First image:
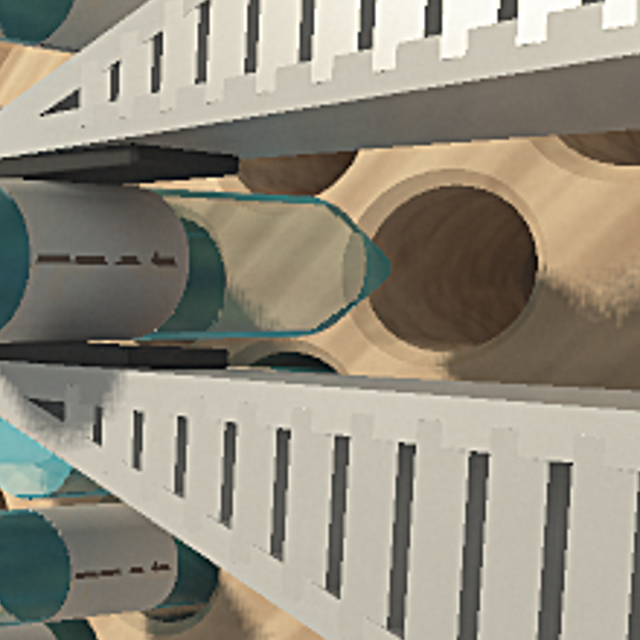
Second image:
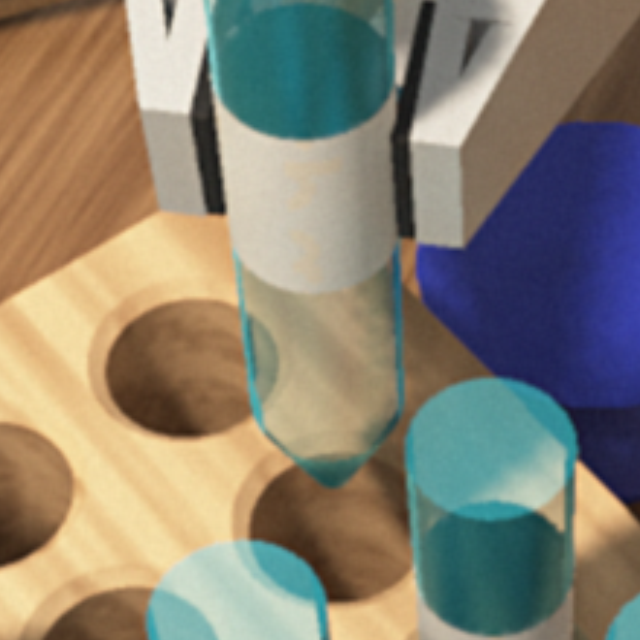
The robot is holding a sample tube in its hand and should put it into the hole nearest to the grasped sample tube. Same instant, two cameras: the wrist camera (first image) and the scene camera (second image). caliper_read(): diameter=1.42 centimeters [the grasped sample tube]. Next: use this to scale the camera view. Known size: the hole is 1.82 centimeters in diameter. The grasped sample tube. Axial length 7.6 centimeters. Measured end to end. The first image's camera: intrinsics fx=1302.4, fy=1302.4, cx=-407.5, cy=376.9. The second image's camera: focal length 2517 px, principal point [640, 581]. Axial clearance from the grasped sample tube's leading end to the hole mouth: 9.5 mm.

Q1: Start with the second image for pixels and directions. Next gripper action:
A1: It's lined up and straight, so guide it straight in.

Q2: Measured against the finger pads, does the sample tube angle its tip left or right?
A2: Left

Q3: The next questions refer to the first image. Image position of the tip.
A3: [374, 268]

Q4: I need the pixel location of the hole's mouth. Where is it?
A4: [437, 268]

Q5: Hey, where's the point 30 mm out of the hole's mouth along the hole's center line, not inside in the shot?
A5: [256, 256]

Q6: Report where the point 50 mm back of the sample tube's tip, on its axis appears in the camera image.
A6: [27, 261]

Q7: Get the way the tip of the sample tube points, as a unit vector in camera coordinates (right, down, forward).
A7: [0.89, -0.03, 0.46]

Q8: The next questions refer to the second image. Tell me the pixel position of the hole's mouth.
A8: [337, 518]

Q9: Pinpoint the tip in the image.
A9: [333, 473]

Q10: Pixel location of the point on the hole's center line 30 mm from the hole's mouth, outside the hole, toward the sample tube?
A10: [316, 339]

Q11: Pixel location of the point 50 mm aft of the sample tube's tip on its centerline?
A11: [308, 130]

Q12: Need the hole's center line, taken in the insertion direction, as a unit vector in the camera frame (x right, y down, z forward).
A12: [-0.04, 0.52, 0.85]

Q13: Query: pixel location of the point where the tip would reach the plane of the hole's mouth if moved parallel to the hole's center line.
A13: [339, 526]

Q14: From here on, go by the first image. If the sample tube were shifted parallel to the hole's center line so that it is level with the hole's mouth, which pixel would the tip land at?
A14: [428, 271]

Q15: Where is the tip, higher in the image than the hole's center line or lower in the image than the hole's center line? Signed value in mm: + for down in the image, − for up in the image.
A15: 0.4

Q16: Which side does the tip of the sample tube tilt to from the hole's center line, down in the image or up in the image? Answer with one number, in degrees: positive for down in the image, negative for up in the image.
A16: -2
